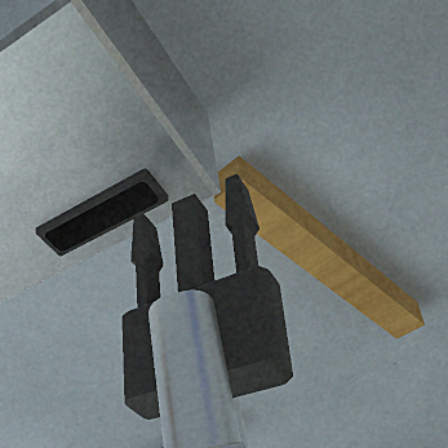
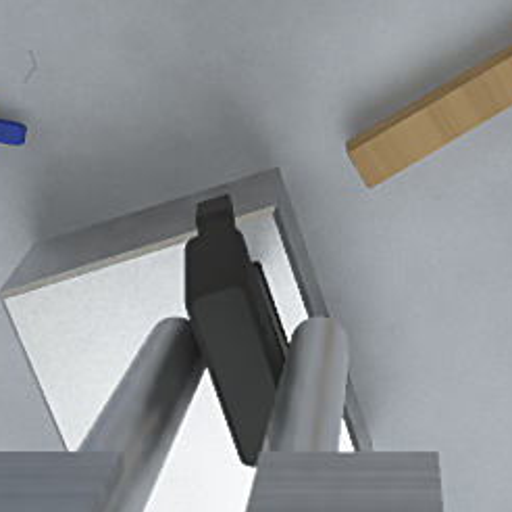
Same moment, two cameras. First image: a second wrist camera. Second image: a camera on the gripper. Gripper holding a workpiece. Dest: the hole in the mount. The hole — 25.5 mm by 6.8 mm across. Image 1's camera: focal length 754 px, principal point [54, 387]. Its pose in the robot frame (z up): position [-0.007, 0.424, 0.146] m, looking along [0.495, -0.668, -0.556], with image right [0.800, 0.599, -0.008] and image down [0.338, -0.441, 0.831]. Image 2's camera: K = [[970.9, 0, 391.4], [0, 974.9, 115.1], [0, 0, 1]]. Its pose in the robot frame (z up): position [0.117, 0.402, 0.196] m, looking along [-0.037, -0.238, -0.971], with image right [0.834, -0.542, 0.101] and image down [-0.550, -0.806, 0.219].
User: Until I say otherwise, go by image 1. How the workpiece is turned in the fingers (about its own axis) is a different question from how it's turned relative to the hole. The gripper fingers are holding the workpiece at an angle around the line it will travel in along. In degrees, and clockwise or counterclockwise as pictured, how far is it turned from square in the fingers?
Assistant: 14 degrees, counterclockwise
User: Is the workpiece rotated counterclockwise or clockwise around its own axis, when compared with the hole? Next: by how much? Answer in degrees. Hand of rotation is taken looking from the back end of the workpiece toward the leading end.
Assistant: 2° clockwise
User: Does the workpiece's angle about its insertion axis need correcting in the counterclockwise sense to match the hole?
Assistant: Yes.
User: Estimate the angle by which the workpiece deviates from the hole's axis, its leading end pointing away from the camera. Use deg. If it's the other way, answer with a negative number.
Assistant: -6
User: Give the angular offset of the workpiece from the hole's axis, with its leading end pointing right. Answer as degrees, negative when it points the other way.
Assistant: 1
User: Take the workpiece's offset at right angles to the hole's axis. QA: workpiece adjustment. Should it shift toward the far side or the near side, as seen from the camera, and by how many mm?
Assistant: Far side, 7.6 mm
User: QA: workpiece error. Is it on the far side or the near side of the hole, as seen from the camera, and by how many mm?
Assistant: Near side, 7.6 mm
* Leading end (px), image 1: [189, 204]
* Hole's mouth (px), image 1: [100, 218]
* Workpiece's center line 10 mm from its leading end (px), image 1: [193, 246]
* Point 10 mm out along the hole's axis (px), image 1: [101, 253]
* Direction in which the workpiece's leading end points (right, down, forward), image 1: [0.02, -0.89, 0.46]
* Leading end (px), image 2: [231, 255]
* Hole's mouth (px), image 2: [258, 338]
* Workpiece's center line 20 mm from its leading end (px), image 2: [237, 306]
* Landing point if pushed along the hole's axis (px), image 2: [233, 241]
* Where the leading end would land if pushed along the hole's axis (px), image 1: [186, 180]
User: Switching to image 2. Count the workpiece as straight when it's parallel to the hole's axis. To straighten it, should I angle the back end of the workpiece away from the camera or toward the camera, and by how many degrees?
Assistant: Toward the camera, 2 degrees
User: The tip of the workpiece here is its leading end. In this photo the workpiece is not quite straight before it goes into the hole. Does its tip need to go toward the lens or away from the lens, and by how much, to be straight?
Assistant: Away from the lens, 2°
